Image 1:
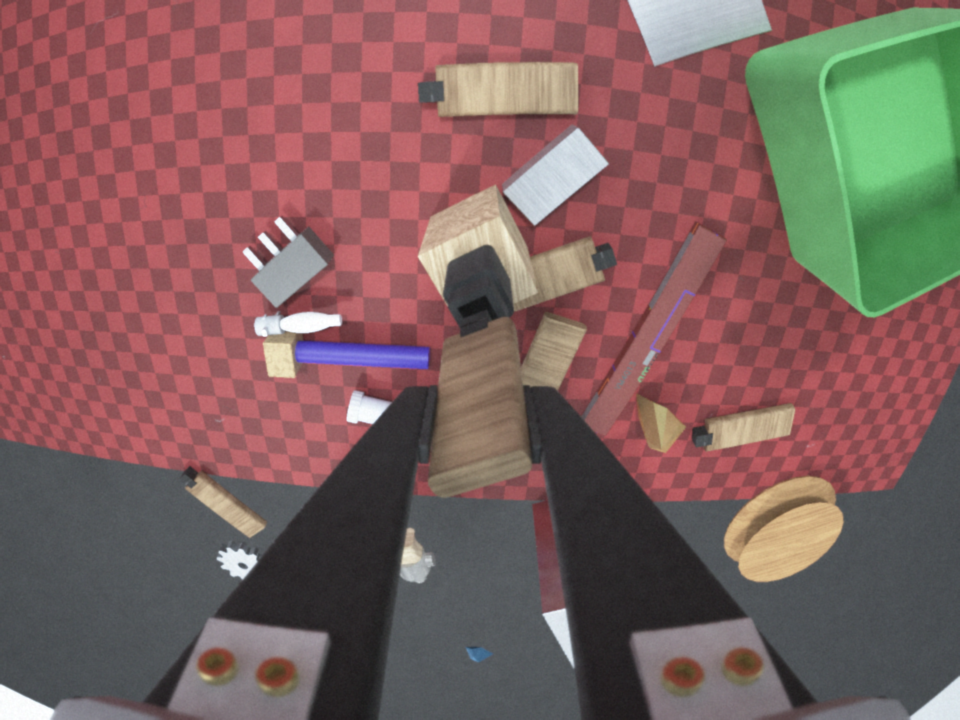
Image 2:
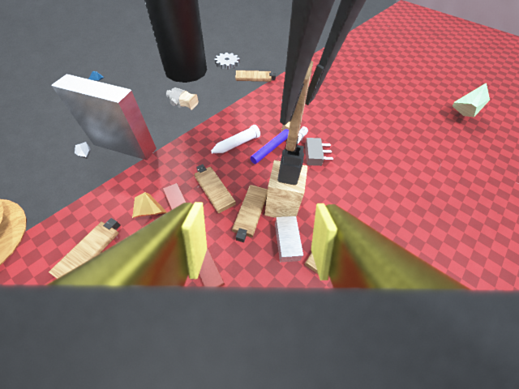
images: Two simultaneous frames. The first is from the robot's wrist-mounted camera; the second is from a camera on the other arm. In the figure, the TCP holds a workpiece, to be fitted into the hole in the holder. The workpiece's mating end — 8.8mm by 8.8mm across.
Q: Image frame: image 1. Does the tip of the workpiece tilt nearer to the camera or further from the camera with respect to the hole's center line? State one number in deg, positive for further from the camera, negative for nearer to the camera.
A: -1.0

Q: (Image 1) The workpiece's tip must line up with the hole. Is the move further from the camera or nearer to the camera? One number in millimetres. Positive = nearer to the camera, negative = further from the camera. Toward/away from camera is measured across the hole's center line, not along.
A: 3.0

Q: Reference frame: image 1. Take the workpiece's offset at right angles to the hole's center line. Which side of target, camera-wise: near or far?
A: Far.

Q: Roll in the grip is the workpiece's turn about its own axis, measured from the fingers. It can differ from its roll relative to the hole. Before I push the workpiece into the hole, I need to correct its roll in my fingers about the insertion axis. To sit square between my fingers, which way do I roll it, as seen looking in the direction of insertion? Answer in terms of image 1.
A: Clockwise

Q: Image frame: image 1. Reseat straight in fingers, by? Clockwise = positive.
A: +23.3°

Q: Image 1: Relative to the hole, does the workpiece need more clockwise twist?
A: No.

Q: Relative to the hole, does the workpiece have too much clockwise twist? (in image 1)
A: Yes.
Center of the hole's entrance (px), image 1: (478, 314)
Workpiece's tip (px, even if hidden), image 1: (479, 325)
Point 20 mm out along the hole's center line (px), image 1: (478, 345)
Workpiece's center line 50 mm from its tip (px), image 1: (479, 424)
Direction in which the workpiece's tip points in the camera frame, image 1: [0.00, -0.53, 0.85]
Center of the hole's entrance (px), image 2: (294, 150)
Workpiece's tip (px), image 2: (291, 147)
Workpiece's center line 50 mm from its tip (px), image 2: (300, 94)
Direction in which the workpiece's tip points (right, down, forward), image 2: [-0.02, 0.57, 0.82]
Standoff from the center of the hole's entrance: 1.8 mm
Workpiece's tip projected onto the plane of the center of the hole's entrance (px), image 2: (290, 149)
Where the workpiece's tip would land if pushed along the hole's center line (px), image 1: (479, 322)

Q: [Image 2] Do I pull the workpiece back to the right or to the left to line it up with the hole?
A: right
